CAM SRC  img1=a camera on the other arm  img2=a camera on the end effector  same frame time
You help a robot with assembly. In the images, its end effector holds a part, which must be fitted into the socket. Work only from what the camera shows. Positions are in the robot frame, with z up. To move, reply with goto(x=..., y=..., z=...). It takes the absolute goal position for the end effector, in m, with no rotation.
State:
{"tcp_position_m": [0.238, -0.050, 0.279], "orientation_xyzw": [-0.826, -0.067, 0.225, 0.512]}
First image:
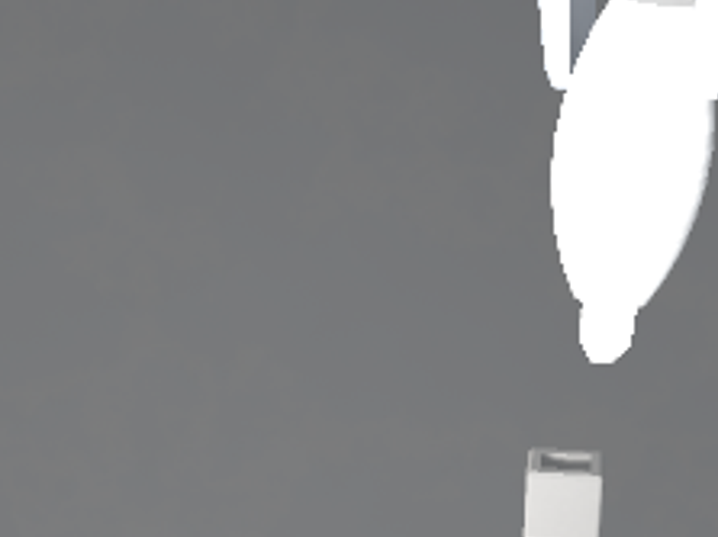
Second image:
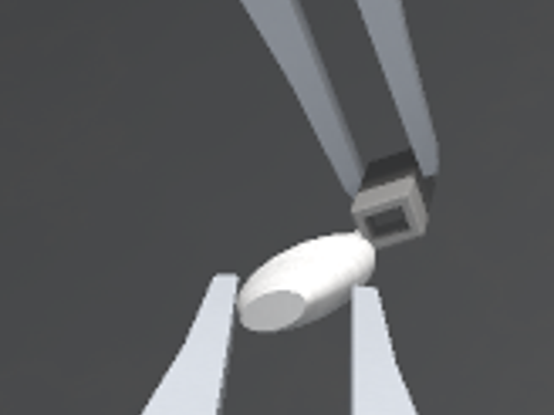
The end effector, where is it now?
[0.238, -0.050, 0.279]
